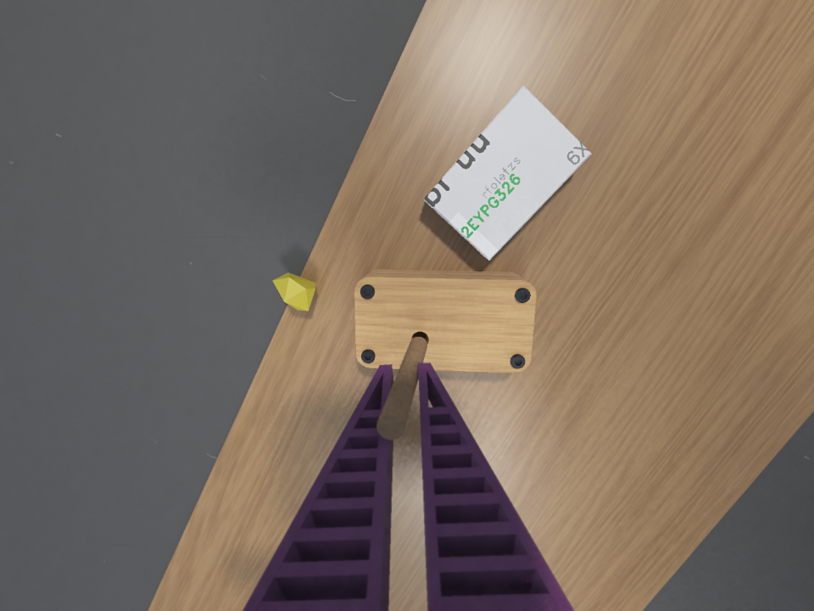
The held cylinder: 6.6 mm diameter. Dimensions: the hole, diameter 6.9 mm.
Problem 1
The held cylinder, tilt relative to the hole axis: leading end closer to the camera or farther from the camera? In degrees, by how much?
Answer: Closer, 3.3 deg
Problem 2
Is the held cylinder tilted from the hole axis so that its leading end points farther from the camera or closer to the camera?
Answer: Closer
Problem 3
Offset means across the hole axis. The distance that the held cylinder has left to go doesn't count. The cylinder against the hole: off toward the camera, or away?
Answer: toward the camera
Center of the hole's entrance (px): (420, 339)
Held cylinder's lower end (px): (418, 345)
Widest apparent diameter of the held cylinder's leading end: 18 px
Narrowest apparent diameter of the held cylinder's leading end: 16 px
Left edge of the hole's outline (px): (411, 338)
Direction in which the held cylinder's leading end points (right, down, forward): [0.15, -0.26, 0.96]
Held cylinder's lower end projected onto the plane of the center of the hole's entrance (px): (419, 338)
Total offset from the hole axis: 1 mm
